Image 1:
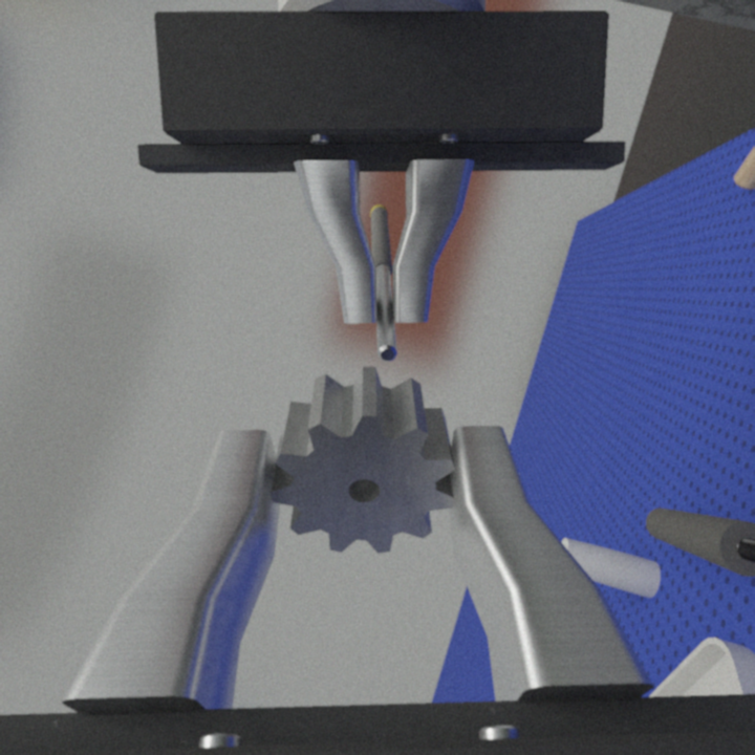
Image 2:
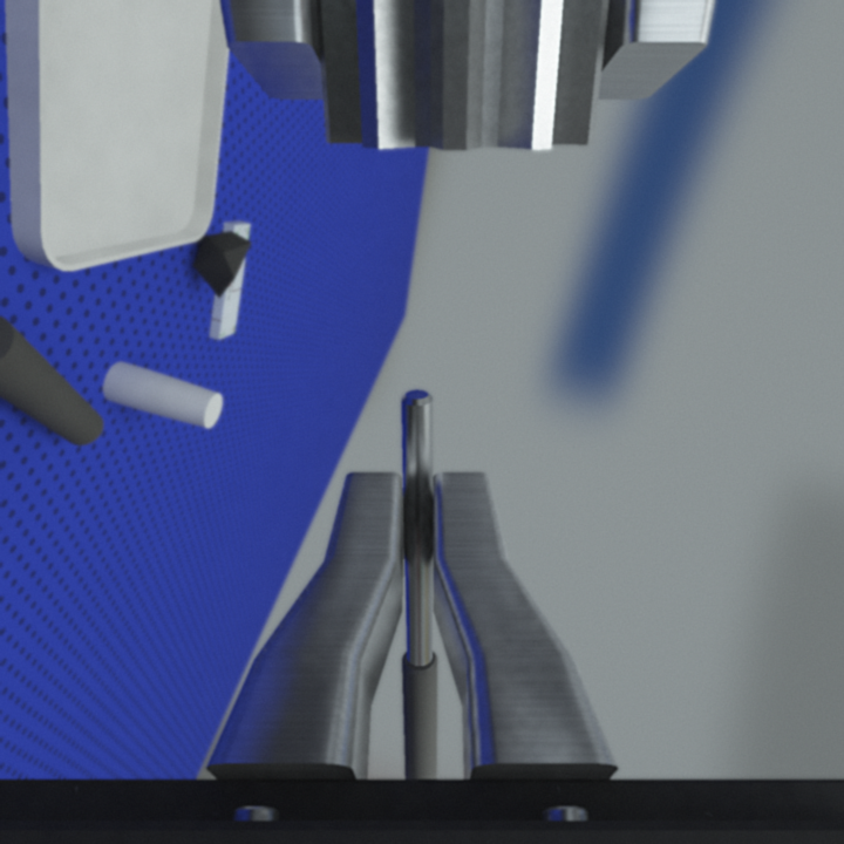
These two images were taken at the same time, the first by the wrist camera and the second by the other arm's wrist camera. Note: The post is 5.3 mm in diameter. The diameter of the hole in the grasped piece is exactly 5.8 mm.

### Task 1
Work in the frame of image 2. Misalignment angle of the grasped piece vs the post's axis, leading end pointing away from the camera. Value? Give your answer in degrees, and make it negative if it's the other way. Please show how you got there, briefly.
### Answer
If it were straight, the grasped piece would be seen about 87° from end-on
It's seen about 86° from end-on
Its rear end leans 87 - 86 = 1° closer to the camera, so its leading end points farther from the camera
Answer: 1
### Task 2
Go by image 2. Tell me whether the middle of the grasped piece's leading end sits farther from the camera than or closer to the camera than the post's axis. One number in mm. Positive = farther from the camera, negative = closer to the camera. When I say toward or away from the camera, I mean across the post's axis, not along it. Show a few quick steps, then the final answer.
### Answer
Image 2: leading end at (459, 139), post at (416, 394)
Image 1: leading end at (364, 436), post at (387, 355)
Let g be the gap along the axis, d the offset away from image 2's camera, and s the offset to the right in image 2
s ≈ 5.9 mm
In image 2 it looks 32.9 mm out along the axis: 0.91 g + 0.42 d - 0.01 s = 32.9
In image 1 it looks 16.7 mm out along the axis: 0.51 g + 0.86 d - 0.05 s = 16.7
Solving: g = 37.3 mm, d = -2.4 mm
Answer: -2.4
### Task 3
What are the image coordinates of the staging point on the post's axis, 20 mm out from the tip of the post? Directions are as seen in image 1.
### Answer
(390, 398)
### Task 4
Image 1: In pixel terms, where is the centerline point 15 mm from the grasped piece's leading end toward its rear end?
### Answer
(364, 487)
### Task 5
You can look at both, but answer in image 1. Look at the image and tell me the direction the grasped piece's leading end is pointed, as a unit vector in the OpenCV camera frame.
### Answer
[-0.03, -0.52, 0.85]
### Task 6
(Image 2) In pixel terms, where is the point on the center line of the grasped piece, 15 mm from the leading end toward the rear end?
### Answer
(462, 2)
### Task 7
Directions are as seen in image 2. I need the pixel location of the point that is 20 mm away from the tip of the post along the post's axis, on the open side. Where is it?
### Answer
(415, 269)
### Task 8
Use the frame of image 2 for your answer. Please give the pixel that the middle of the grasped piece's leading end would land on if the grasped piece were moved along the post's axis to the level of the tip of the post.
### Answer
(454, 401)
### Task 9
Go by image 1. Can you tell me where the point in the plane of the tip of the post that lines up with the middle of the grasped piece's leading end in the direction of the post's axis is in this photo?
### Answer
(365, 346)
